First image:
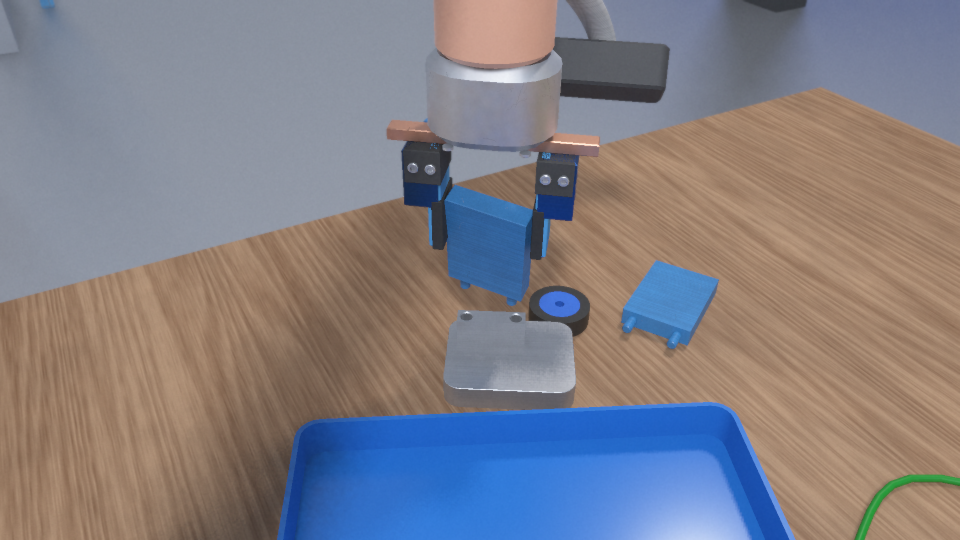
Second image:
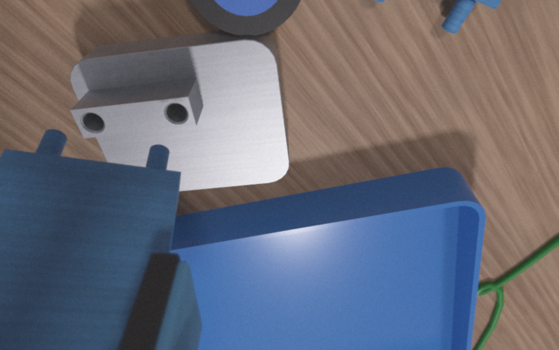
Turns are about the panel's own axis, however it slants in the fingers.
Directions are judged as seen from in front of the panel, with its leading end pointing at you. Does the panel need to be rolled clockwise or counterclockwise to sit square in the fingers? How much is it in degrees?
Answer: 15° clockwise
